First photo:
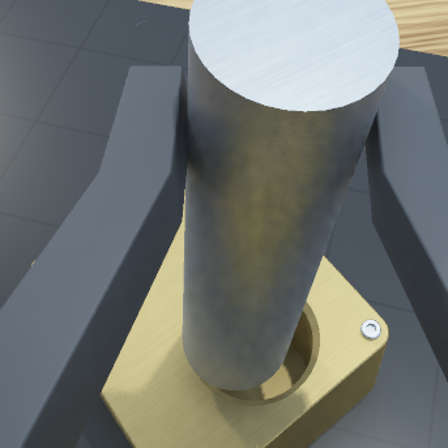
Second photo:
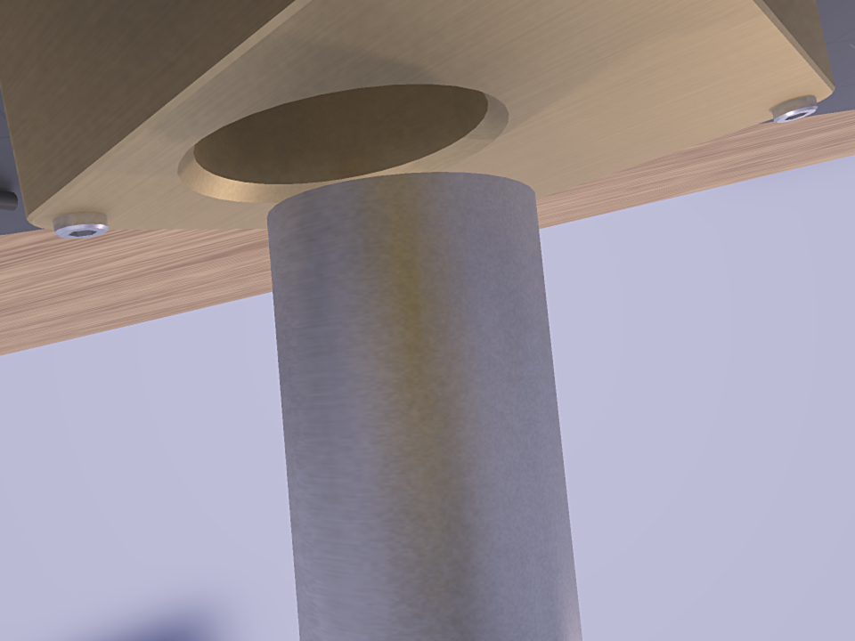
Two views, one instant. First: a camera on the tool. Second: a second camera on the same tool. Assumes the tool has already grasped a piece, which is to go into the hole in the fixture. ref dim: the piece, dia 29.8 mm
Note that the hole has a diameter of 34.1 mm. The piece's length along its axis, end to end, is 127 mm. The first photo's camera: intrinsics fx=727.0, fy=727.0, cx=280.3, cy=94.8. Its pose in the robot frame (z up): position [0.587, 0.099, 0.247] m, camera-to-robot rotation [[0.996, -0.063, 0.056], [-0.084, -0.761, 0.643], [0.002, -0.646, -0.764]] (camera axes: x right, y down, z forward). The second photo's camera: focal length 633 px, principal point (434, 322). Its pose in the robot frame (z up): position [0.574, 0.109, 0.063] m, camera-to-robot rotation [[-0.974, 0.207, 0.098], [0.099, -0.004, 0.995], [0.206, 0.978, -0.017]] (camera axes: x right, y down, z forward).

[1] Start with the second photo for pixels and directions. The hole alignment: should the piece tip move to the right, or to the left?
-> Left
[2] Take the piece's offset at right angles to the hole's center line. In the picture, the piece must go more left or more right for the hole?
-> More left
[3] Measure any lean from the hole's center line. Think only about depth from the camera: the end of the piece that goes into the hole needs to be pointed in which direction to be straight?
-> Toward the camera
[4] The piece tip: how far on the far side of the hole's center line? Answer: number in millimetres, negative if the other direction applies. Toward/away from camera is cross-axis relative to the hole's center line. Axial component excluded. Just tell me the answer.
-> -2.9
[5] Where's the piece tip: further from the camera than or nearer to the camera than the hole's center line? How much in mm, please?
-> 2.9 mm nearer
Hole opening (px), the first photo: (254, 337)
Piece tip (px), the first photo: (236, 335)
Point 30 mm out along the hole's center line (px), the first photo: (251, 292)
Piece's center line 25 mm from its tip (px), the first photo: (242, 301)
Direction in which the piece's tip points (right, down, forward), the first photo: [-0.11, 0.60, 0.79]
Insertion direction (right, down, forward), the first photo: [0.00, 0.65, 0.76]
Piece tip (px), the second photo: (402, 213)
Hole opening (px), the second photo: (349, 155)
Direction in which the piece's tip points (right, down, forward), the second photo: [-0.09, -0.99, 0.06]
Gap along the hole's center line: 8.5 mm
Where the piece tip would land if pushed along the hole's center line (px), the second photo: (387, 140)
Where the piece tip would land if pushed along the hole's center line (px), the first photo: (237, 346)
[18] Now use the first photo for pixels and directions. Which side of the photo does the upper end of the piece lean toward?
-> The right.
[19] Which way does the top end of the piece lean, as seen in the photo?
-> Right
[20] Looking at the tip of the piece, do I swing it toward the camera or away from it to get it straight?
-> Toward
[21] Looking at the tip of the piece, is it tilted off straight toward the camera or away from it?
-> Away
